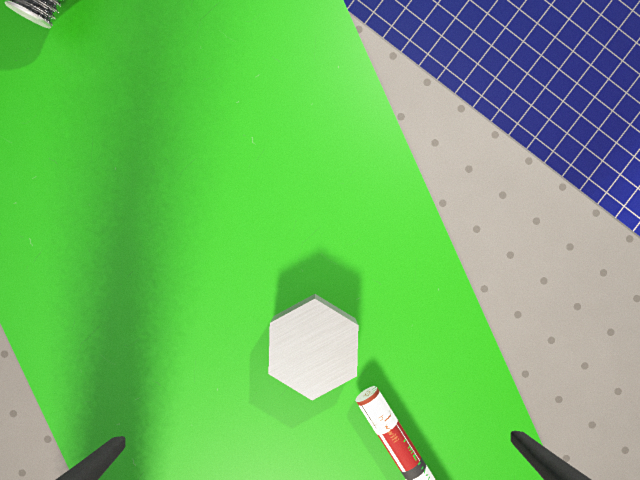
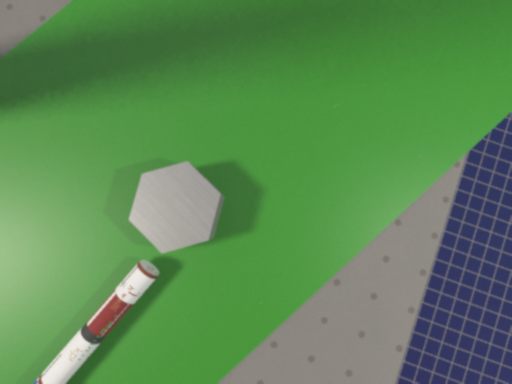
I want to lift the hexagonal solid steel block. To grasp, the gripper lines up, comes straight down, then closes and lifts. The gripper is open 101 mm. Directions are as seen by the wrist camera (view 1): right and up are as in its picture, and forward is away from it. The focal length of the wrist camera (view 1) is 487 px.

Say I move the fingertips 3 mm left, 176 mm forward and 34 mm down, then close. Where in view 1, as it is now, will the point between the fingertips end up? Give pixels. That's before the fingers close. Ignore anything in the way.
[314, 379]

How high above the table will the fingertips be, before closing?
13 mm

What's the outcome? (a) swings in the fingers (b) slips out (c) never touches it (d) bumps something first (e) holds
b
